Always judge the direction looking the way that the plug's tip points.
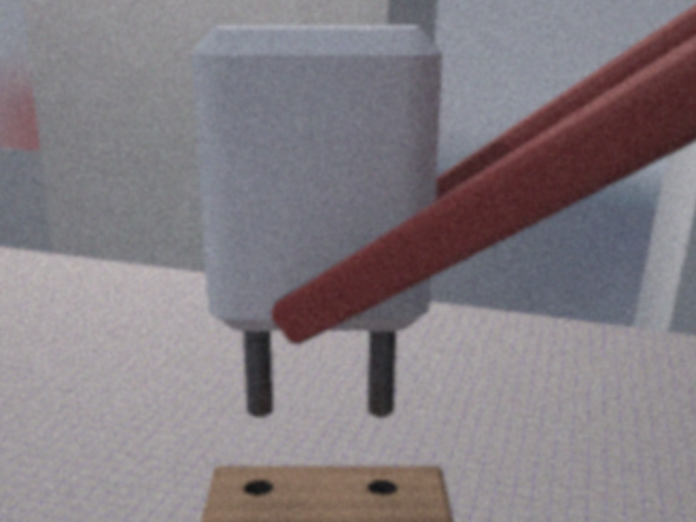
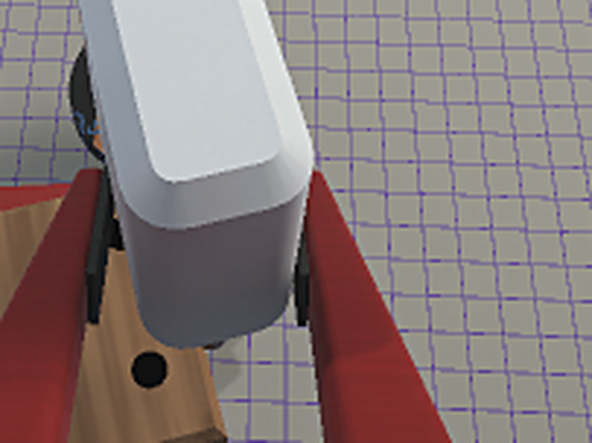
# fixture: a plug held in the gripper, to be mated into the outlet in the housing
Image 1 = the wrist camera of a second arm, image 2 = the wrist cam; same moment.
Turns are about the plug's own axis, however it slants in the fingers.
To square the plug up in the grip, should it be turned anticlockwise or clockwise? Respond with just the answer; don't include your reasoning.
clockwise
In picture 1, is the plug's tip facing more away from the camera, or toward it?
away
